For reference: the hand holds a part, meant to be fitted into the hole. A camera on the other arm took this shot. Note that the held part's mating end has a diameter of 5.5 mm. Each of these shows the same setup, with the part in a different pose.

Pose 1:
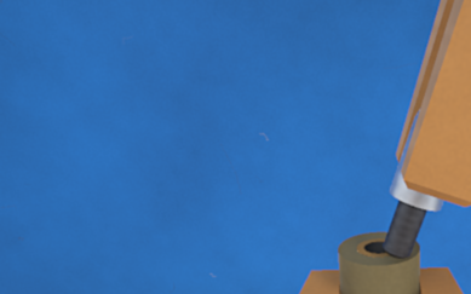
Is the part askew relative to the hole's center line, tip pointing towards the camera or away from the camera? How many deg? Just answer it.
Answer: Towards, 5°
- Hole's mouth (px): [379, 247]
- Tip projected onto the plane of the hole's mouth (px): [395, 258]

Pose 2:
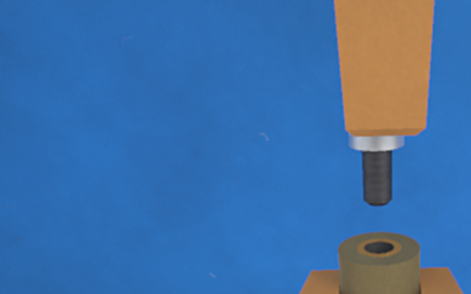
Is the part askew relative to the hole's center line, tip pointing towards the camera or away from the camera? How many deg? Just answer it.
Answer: 0°
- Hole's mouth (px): [379, 247]
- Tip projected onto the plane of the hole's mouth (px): [379, 247]

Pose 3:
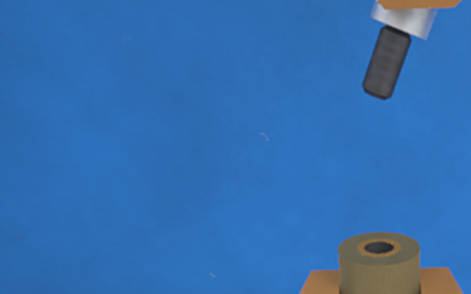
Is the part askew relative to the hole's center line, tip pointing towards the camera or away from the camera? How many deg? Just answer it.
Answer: Towards, 1°
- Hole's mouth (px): [379, 247]
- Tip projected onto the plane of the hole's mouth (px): [378, 247]

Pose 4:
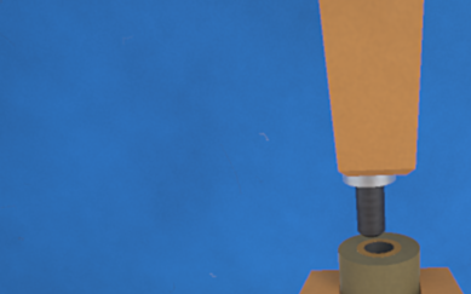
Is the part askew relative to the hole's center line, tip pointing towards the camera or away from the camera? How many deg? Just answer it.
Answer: Away, 1°
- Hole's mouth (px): [379, 247]
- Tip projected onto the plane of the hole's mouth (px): [372, 247]

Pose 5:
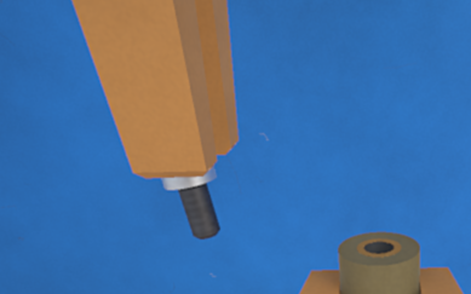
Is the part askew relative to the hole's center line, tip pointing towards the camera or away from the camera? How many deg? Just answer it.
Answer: Towards, 4°
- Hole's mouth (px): [379, 247]
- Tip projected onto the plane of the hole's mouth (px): [210, 248]
